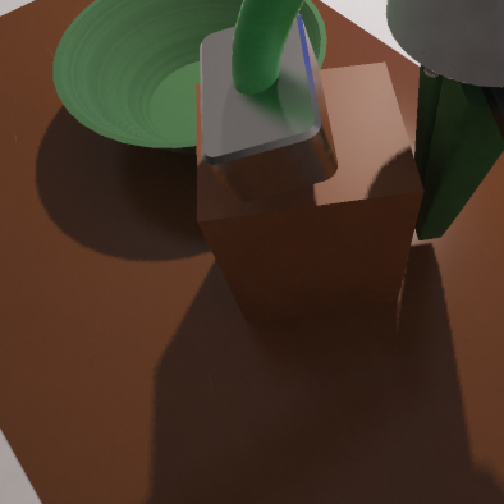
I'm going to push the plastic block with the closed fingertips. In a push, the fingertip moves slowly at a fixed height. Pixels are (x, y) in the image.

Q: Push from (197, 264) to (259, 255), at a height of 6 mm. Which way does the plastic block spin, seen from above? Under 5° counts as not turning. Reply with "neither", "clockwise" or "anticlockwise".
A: neither
